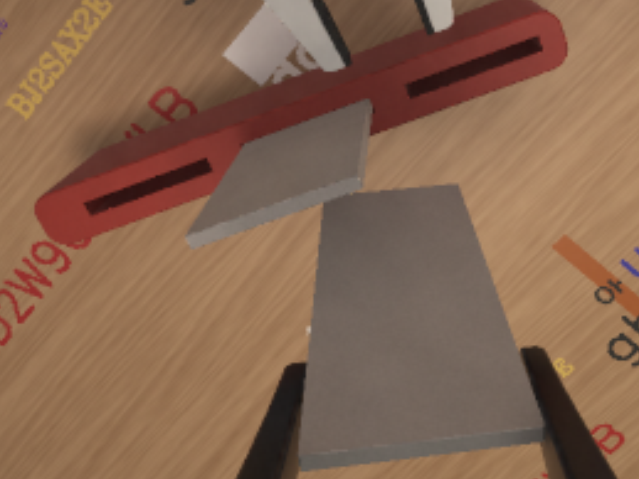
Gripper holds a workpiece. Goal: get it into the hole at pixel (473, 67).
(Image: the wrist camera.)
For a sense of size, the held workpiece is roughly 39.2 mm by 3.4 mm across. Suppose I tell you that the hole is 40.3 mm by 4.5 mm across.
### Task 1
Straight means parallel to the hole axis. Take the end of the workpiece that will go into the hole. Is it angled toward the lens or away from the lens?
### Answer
Toward the lens
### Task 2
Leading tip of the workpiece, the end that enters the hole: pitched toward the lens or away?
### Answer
Toward the lens
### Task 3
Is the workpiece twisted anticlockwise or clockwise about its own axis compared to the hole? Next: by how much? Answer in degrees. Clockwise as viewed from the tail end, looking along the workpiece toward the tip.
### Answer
17.0° clockwise
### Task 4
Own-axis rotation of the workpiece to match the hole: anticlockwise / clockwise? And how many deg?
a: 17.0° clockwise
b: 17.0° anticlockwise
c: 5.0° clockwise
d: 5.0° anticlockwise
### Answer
b
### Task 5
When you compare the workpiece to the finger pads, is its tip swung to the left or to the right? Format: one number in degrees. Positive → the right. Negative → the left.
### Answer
-3.5
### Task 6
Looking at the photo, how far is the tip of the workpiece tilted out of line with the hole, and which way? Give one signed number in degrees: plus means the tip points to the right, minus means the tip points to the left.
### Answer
-3.3°
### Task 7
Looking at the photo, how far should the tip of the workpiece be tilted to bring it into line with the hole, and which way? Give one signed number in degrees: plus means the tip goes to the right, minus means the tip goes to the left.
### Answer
3.3°
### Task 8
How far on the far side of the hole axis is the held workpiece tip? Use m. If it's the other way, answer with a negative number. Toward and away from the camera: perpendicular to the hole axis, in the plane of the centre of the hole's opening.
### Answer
0.0322
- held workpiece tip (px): (391, 194)
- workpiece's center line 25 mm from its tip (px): (397, 239)
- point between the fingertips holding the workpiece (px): (415, 362)
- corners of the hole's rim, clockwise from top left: (404, 85), (538, 35), (543, 50), (409, 99)
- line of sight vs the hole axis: 15.5°
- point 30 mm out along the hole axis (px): (488, 97)
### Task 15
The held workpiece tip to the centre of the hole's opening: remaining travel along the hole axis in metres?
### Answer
Hard to tell from this far: about 0.0020 to 0.0210 m. A closer look would settle it.
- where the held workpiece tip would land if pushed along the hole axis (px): (391, 186)
